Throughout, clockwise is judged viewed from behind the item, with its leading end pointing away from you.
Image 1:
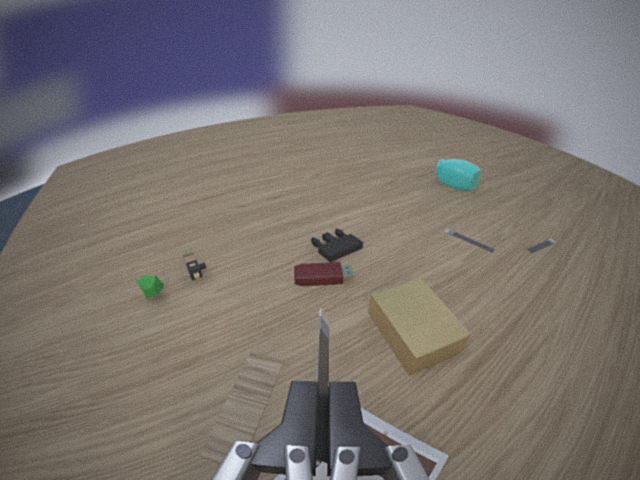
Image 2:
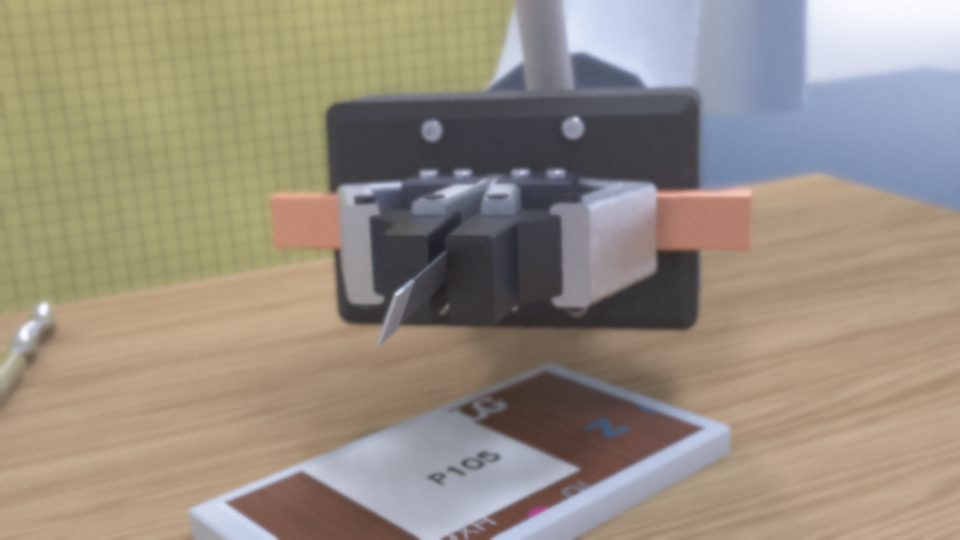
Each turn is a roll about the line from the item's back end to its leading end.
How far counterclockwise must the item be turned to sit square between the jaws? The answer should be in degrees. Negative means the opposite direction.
-23
